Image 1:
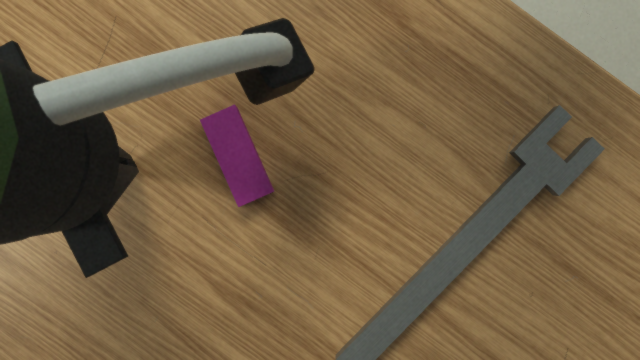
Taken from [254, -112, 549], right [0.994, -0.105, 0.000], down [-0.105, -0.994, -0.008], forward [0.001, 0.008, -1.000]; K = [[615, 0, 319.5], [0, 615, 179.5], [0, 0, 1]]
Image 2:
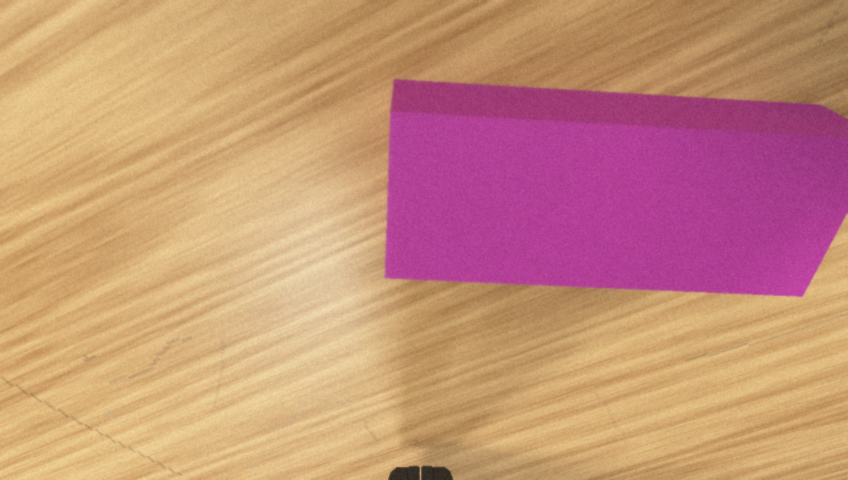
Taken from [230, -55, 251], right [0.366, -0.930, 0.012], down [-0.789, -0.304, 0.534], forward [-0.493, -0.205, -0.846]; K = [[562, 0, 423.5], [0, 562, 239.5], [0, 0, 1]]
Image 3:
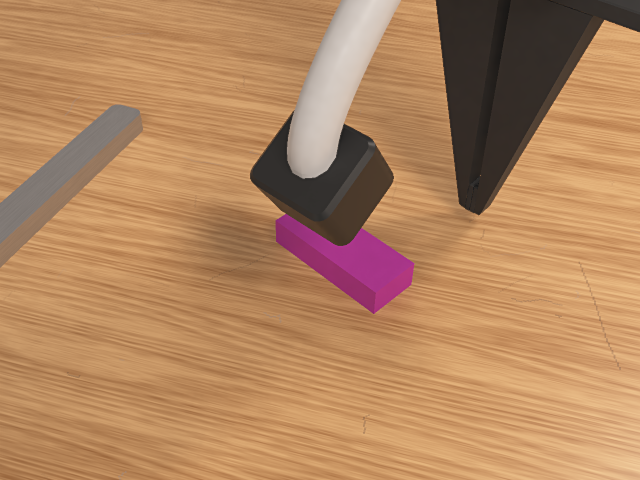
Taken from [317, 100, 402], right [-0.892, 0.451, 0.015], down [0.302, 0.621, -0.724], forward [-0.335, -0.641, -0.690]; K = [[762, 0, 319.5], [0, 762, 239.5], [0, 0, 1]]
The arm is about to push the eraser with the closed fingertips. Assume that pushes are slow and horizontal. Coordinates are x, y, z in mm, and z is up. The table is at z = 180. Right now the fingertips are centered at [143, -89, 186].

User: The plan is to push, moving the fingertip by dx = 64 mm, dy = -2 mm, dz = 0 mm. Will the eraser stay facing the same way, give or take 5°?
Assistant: Yes
